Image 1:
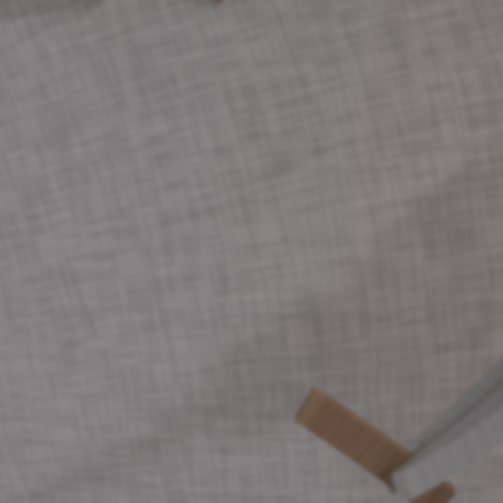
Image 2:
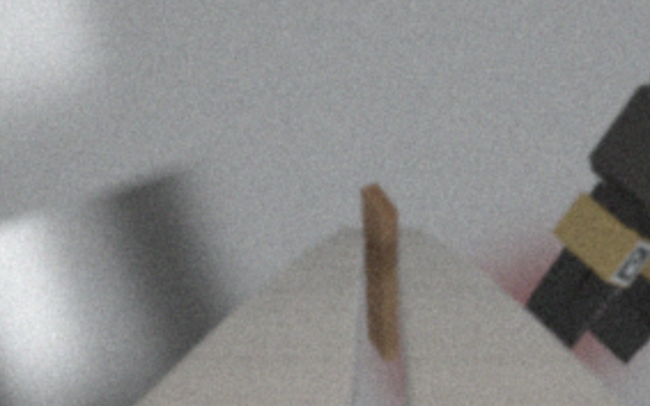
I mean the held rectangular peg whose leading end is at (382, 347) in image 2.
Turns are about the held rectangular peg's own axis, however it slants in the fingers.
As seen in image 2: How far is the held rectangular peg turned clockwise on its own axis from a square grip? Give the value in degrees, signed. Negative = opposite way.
-27
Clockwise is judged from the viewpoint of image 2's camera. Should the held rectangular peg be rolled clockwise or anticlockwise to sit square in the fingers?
clockwise
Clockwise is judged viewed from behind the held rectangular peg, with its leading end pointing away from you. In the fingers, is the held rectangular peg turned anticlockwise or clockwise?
anticlockwise
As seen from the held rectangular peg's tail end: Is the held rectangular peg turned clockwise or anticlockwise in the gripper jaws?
anticlockwise
